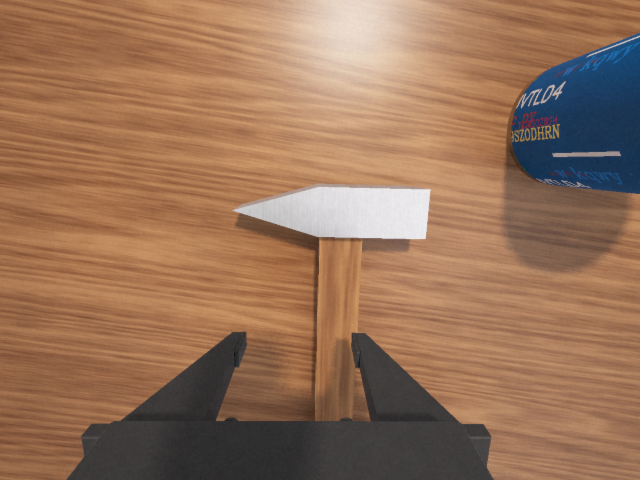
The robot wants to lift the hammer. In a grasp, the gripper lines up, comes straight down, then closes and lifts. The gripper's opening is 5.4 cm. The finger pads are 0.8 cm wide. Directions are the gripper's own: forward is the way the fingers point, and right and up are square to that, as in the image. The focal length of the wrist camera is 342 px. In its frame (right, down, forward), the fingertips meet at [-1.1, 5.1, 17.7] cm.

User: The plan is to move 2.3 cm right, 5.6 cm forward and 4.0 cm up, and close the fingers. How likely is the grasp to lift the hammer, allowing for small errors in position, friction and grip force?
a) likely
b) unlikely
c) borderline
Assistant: a

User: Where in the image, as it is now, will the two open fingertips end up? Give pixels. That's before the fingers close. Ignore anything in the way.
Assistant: [296, 238] and [379, 239]
